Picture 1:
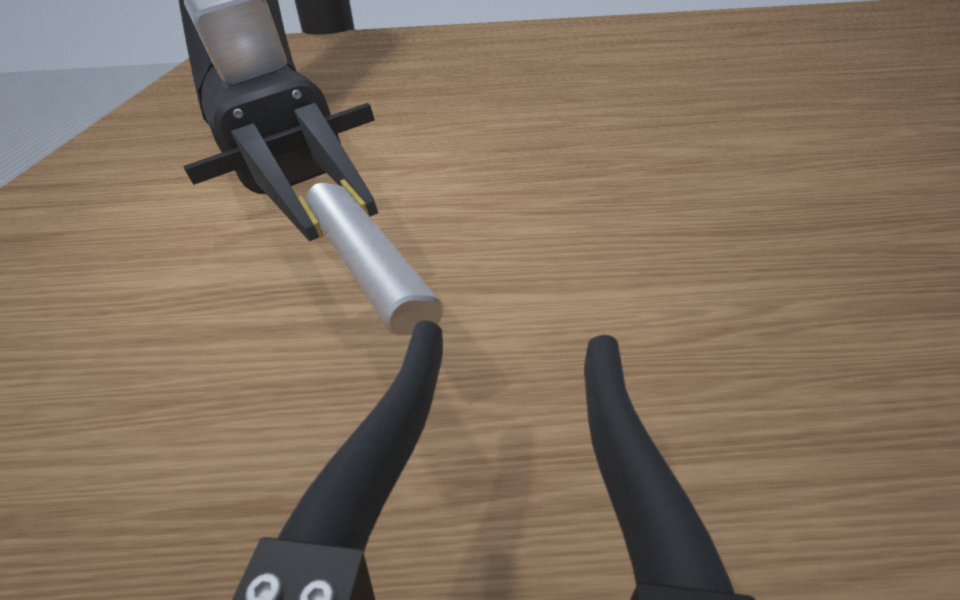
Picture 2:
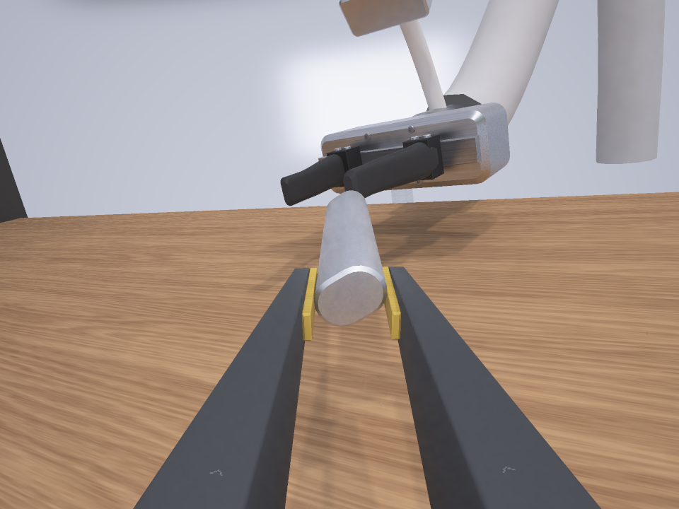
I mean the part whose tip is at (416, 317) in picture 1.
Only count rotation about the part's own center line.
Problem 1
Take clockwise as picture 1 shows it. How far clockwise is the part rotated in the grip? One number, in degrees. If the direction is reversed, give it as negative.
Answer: 32
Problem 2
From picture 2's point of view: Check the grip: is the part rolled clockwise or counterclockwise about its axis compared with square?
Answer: counterclockwise
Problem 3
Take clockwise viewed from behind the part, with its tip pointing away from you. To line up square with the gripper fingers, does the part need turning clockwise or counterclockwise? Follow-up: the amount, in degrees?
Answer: 32° clockwise
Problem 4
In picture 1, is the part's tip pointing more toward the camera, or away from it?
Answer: toward
